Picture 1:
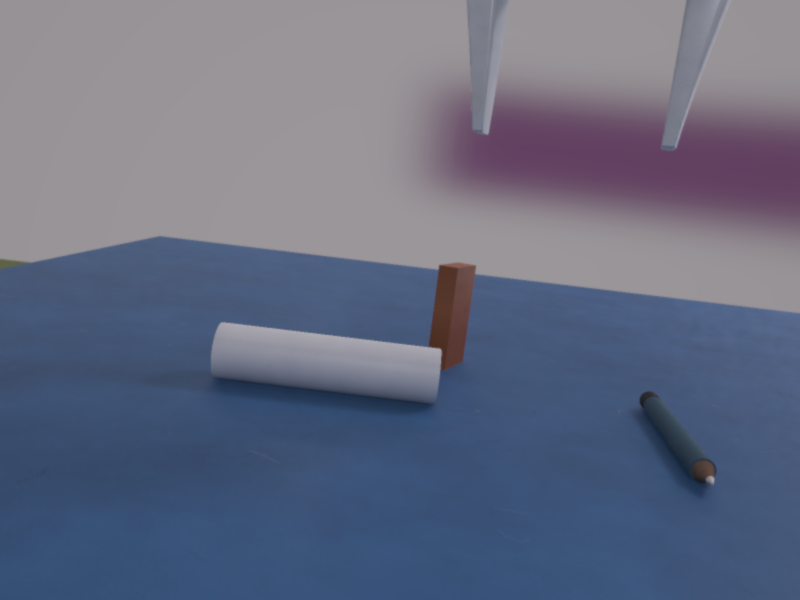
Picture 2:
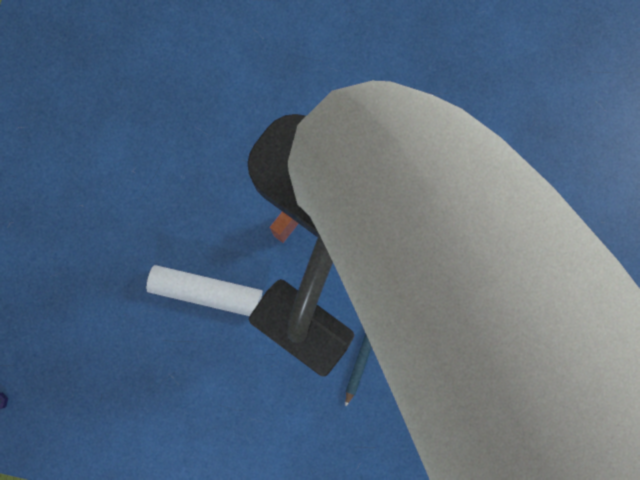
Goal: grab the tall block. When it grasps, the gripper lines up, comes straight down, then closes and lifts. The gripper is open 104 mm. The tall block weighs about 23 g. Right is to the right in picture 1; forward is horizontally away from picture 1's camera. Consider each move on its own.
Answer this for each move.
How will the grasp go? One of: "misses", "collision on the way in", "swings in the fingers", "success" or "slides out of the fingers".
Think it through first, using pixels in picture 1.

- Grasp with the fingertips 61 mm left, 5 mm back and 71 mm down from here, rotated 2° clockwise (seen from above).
Open fingertips: [374, 236] and [535, 261]
Their height above the table: 74 mm
Way in: clear.
Between the pads: nothing. They close 11 mm short of it.
Answer: misses

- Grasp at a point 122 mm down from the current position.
Open fingertips: [459, 325] and [624, 358]
Their height above the table: 23 mm
Way in: a finger hits the tall block at [457, 263].
Answer: collision on the way in

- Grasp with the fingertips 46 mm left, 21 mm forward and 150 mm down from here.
Open fingertips: [384, 351] and [534, 385]
Their height above the table: -5 mm
Way in: a finger hits the table at [382, 346].
Answer: collision on the way in
